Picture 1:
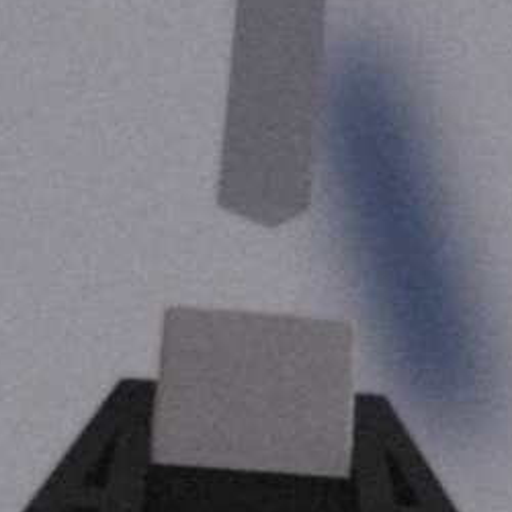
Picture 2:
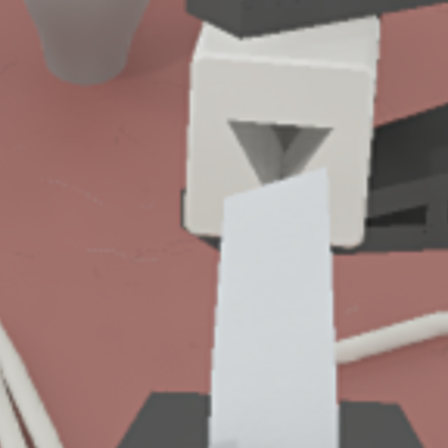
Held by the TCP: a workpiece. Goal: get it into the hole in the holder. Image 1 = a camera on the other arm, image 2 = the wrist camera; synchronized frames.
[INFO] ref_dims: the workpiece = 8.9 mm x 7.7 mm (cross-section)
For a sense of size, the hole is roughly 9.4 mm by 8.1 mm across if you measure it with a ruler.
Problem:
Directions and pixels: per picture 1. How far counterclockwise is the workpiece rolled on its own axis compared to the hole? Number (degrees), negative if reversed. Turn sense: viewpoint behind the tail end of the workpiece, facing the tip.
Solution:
22
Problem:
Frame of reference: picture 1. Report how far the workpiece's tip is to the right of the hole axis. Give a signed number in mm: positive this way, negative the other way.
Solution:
-0.3
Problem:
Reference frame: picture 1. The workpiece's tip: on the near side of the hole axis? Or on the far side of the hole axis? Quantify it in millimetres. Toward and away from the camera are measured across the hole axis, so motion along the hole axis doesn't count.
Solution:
Near side, 1.4 mm
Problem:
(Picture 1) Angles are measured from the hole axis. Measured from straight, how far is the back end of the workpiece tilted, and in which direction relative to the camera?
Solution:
4°, toward the camera
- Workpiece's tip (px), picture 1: (265, 215)
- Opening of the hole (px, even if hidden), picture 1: (259, 333)
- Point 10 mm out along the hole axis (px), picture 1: (267, 232)
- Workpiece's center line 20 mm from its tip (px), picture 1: (283, 23)
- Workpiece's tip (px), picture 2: (285, 209)
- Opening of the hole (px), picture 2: (278, 152)
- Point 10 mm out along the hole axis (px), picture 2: (269, 198)
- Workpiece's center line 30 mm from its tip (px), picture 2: (284, 383)
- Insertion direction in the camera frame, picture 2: [0.06, -0.35, 0.94]
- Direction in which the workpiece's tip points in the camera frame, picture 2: [-0.01, -0.34, 0.94]
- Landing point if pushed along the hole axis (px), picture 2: (294, 157)
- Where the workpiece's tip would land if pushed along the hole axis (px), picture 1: (256, 329)
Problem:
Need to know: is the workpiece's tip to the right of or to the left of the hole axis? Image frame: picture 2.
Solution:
Right
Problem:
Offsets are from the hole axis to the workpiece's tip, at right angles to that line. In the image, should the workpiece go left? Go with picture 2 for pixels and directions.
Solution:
Yes
